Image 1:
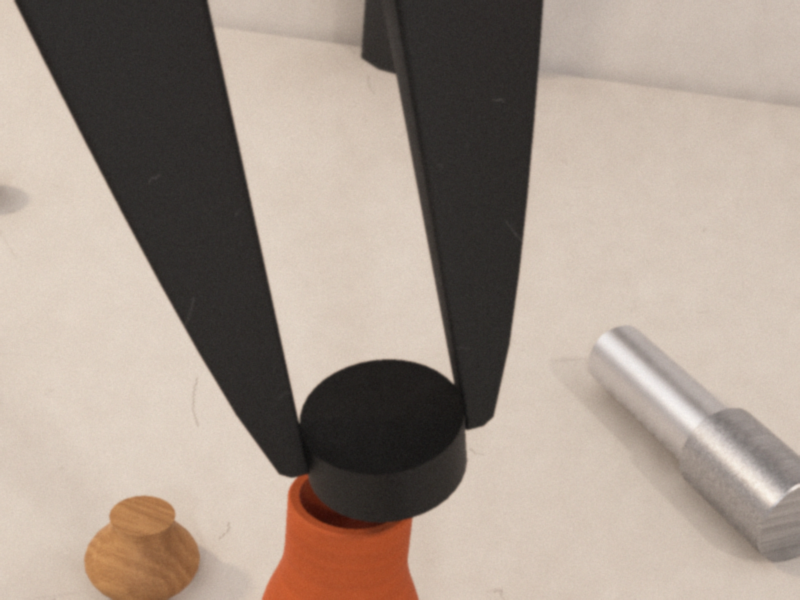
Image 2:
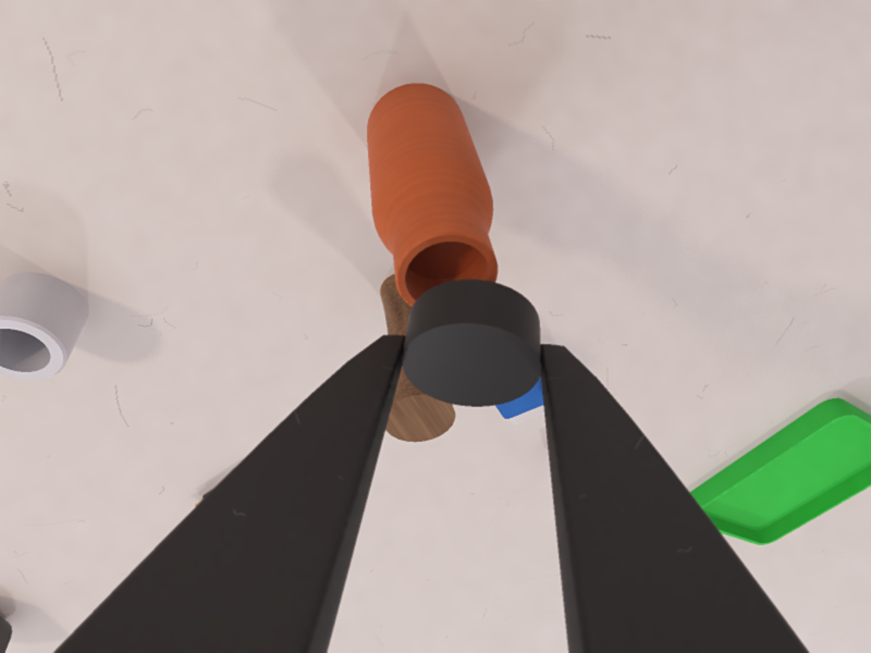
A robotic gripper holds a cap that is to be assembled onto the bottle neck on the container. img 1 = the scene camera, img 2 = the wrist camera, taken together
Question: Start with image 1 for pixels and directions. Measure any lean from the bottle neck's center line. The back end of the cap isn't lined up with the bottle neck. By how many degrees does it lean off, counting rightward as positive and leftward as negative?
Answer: -9°
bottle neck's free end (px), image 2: (447,277)
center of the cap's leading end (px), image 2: (474,324)
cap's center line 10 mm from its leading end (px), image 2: (471,359)
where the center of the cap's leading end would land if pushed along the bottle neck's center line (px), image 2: (466,294)
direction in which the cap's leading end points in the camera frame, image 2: [0.09, -0.76, 0.64]
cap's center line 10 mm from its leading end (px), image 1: (382,423)
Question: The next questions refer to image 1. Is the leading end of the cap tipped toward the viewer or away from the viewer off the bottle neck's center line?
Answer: away
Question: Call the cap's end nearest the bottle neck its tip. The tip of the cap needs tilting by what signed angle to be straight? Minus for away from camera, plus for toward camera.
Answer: +11°
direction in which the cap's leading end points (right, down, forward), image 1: [0.07, 0.77, 0.63]
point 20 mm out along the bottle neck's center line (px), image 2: (459,334)
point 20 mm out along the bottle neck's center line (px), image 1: (359,408)
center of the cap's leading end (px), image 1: (387,462)
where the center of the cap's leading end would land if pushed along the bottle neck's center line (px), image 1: (382,511)
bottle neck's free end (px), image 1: (351,496)
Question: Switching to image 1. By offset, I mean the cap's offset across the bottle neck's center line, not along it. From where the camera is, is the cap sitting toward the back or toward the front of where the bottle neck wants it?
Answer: front
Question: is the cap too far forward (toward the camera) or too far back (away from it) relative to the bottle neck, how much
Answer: too far forward, 4 mm
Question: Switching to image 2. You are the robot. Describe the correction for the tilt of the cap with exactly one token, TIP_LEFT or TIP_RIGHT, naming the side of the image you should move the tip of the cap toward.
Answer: TIP_LEFT
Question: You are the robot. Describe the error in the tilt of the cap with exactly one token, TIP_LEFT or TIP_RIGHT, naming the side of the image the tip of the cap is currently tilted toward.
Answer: TIP_RIGHT
